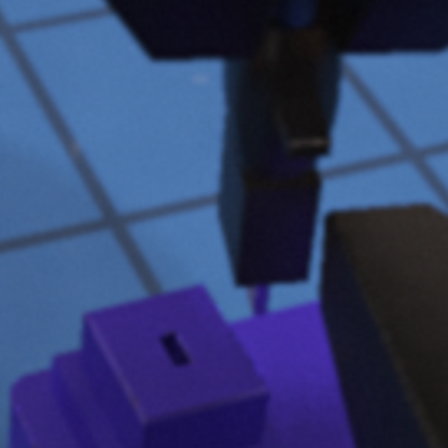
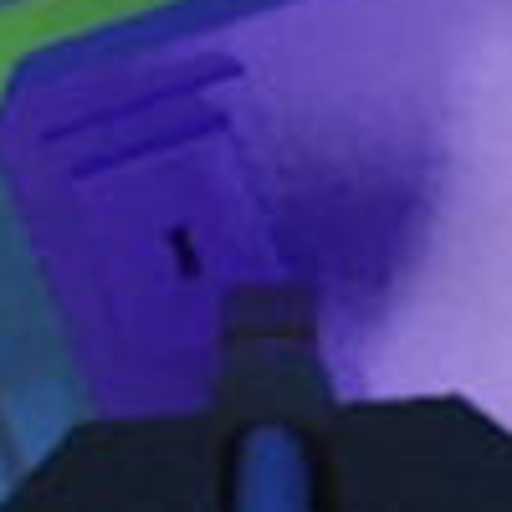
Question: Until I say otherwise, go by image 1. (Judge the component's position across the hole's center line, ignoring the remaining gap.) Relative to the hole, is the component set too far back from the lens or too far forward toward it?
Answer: Too far forward toward the lens, 1.5 mm.
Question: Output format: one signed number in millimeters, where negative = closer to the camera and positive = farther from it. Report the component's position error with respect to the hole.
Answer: -1.5
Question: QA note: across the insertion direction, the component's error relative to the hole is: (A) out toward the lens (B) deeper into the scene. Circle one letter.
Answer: A
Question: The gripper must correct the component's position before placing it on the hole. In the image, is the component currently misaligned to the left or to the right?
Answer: To the right
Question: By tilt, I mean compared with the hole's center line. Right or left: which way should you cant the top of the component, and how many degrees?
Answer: Right, 2 degrees
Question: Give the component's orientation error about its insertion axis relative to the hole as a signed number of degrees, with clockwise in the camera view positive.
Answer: 15°
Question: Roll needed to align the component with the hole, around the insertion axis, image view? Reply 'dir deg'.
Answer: ccw 15
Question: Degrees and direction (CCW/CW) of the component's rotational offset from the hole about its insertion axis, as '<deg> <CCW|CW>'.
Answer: 15 CW
